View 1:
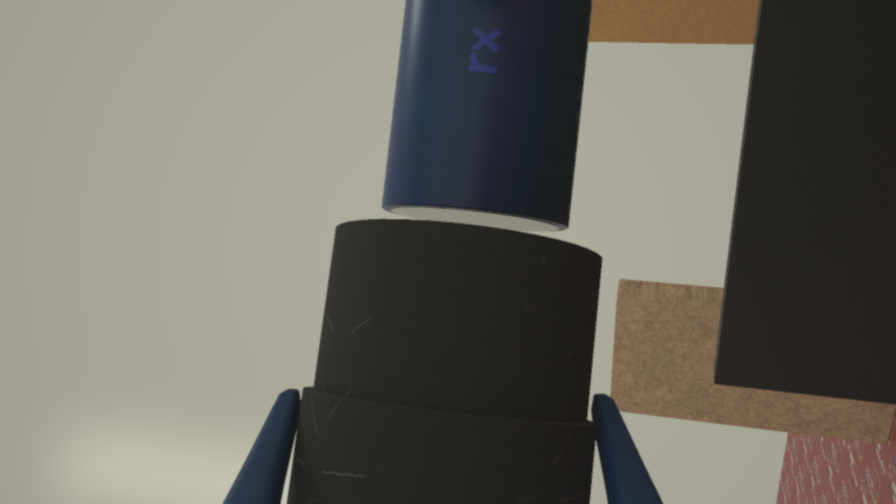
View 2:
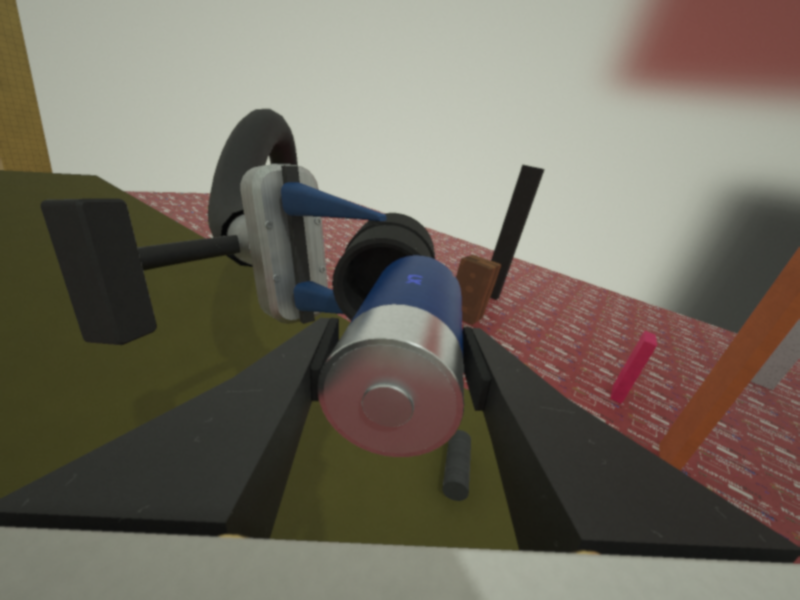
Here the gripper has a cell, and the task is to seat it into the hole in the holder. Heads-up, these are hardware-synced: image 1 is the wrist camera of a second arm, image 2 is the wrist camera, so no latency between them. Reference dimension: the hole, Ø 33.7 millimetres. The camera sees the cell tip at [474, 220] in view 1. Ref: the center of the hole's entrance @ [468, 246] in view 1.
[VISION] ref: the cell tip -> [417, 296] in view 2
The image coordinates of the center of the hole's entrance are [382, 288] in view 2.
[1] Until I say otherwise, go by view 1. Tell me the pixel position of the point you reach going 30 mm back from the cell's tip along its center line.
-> [493, 53]
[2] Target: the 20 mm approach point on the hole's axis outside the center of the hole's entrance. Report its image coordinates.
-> [482, 124]
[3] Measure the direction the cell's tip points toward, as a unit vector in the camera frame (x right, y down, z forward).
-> [-0.11, 0.99, -0.05]
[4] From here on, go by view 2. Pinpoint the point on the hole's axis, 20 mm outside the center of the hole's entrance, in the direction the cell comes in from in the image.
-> [376, 309]
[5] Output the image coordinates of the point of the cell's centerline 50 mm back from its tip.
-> [396, 373]
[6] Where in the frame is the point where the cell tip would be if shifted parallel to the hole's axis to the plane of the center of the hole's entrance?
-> [418, 289]
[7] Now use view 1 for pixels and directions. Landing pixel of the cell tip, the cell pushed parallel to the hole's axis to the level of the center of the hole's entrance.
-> [469, 259]
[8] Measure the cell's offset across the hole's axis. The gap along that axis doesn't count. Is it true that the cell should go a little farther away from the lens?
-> No
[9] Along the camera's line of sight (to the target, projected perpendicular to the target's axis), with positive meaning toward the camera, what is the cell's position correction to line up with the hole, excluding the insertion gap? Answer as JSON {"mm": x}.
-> {"mm": 14.5}
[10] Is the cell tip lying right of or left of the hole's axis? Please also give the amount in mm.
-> right, 0.5 mm
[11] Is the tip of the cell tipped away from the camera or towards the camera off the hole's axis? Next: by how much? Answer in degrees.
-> away, 5°
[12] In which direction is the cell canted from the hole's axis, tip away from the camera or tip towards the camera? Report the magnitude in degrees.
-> away, 5°
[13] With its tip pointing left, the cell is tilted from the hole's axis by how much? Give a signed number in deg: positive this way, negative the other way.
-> 0
